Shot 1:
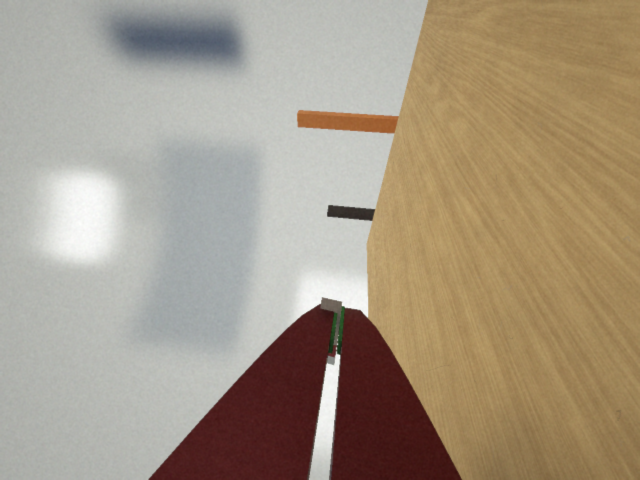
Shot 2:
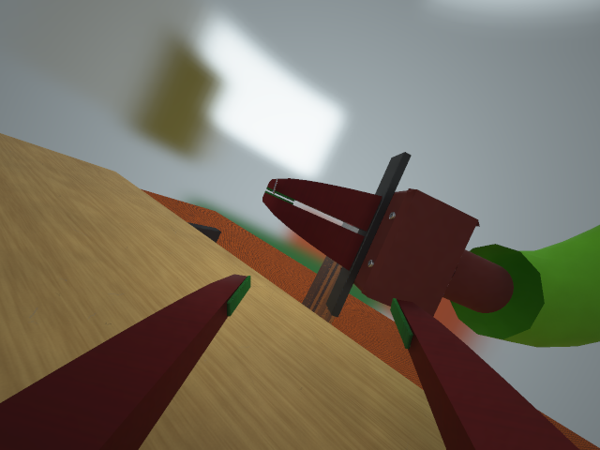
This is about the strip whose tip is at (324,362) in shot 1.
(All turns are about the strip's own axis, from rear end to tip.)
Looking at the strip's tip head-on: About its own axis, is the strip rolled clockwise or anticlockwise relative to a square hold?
anticlockwise
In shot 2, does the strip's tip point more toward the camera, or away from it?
toward
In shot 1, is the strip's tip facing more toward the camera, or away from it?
away
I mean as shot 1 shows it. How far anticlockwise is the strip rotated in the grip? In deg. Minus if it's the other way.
-7
